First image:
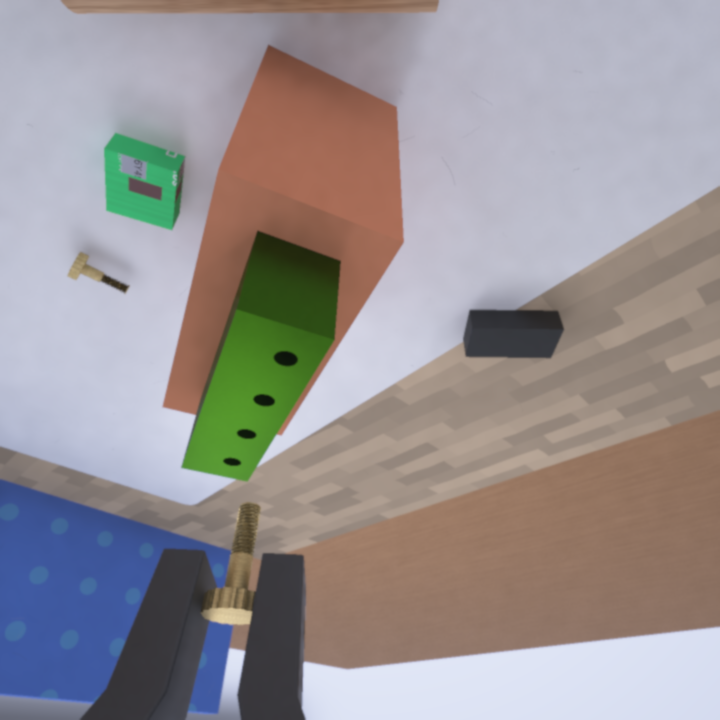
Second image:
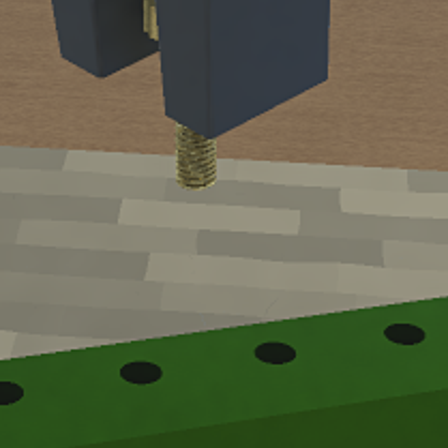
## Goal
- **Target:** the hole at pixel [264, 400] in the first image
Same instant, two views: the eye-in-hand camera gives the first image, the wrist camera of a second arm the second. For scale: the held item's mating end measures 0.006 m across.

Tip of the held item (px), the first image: [250, 506]
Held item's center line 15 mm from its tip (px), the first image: [240, 562]
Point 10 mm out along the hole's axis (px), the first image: [258, 429]
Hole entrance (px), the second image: [140, 372]
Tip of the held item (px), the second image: [195, 181]
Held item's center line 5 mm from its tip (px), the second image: [195, 149]
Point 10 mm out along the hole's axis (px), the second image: [142, 315]
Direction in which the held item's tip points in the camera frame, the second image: [0.03, 0.77, 0.64]
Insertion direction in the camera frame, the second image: [-0.01, 0.78, 0.63]
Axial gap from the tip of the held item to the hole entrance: 29.1 mm
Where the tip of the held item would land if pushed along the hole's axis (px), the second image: [188, 354]
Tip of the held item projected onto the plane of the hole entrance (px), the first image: [266, 416]

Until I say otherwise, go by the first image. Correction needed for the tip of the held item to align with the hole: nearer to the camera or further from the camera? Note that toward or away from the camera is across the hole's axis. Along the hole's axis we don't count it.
Nearer

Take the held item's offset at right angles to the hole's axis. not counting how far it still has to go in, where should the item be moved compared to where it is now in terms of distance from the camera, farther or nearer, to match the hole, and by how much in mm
nearer, 8.8 mm

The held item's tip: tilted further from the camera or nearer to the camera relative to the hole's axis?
Further

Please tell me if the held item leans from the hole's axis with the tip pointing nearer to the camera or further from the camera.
Further
